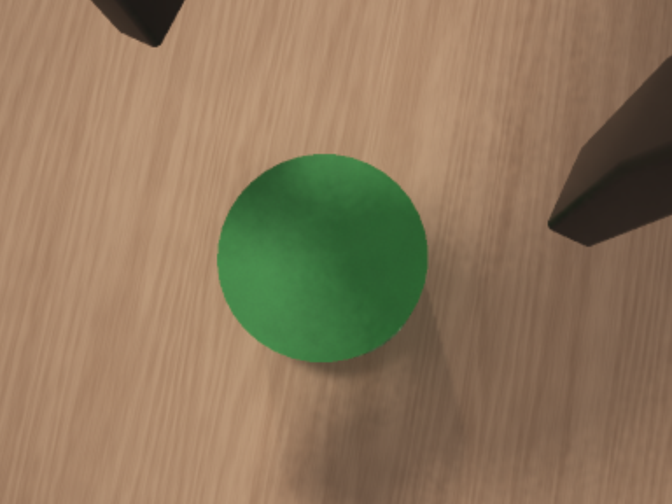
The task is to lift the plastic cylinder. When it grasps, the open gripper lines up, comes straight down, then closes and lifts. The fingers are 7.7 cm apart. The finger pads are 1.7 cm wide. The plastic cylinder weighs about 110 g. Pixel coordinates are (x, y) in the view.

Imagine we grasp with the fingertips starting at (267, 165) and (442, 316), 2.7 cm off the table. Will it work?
Yes
